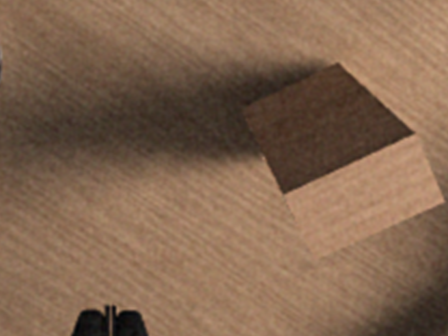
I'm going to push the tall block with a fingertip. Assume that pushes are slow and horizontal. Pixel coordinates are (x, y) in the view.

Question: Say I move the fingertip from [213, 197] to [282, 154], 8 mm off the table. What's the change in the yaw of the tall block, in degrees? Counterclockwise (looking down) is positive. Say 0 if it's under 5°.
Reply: 21
